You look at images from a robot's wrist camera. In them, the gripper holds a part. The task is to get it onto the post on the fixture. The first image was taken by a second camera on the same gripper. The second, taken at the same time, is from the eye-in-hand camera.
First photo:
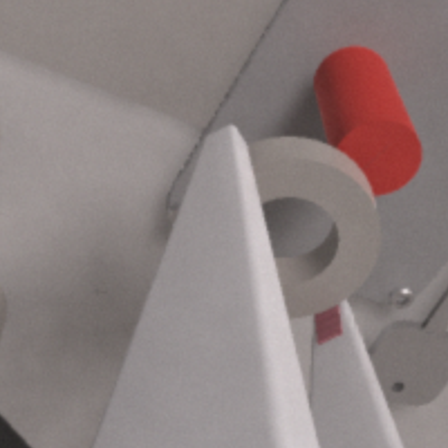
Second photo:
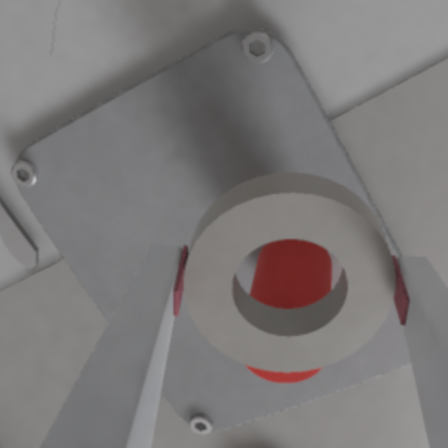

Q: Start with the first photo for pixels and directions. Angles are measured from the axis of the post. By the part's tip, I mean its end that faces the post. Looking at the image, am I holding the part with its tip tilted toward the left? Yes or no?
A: No
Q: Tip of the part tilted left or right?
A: Right
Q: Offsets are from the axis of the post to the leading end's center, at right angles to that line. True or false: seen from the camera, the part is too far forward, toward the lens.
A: False
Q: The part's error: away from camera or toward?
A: Away from the camera.
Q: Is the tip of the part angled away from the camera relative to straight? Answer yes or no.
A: yes
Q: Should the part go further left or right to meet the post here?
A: right
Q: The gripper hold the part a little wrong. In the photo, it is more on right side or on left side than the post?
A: Left side
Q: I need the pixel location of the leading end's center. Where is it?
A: [285, 216]
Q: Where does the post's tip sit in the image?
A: [378, 159]
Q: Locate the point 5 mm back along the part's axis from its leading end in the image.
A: [286, 230]
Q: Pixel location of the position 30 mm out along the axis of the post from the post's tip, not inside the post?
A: [412, 259]
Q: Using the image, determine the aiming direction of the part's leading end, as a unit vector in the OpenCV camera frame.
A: [-0.10, -0.38, 0.92]
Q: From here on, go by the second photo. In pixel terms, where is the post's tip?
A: [283, 348]
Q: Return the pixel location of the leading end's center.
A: [288, 263]
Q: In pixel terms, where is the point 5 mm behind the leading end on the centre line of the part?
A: [289, 278]
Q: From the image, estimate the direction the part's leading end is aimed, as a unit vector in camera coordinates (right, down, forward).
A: [0.02, -0.30, 0.95]
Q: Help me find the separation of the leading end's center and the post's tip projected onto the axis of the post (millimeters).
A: 3
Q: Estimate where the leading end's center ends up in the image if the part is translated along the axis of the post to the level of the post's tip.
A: [289, 255]
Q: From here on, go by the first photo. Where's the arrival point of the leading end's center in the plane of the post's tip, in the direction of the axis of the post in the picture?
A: [284, 207]
